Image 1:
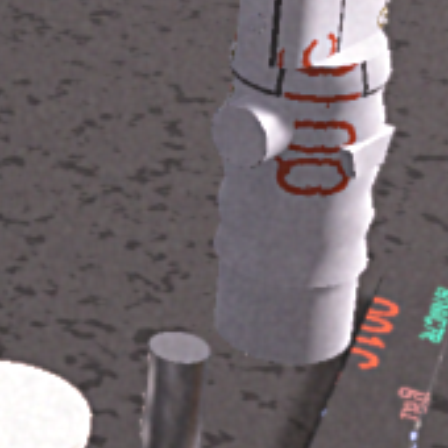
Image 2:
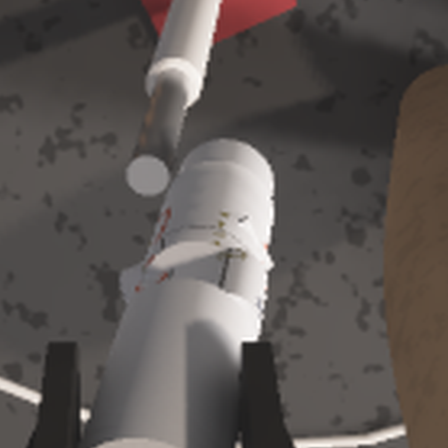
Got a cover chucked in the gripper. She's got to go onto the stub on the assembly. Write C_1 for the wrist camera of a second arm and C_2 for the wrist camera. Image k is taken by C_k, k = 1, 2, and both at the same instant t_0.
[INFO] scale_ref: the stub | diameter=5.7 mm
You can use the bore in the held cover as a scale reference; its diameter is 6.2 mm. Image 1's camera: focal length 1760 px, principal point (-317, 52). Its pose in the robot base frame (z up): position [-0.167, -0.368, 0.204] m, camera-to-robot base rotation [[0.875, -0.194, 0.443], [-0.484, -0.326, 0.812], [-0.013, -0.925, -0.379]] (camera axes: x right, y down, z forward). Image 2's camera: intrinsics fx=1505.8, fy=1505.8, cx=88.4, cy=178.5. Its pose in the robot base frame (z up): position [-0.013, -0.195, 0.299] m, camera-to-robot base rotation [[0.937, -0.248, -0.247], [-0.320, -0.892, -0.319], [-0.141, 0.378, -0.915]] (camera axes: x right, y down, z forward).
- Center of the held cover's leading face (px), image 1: (281, 329)
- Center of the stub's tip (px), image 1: (179, 347)
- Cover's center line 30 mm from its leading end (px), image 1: (310, 49)
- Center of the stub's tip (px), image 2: (147, 176)
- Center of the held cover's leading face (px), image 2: (225, 182)
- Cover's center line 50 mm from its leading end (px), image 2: (176, 375)
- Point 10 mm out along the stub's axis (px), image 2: (139, 205)
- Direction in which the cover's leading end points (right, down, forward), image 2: [0.18, -0.40, 0.90]
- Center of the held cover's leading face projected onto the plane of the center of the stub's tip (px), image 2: (226, 180)
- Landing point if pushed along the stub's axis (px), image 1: (280, 336)
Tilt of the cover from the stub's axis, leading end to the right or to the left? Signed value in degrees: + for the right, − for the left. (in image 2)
2.2
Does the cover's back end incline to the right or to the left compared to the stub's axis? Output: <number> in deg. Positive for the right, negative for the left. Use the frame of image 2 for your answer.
-2.2
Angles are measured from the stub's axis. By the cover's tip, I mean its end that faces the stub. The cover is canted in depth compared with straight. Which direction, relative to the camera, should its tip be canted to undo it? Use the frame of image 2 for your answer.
Away from the camera
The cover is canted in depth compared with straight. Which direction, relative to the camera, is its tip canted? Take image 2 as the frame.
Toward the camera
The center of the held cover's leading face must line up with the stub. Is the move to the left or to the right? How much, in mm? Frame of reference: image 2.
Left, 10.4 mm
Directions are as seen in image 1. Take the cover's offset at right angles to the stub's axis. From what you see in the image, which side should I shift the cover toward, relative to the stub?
The left
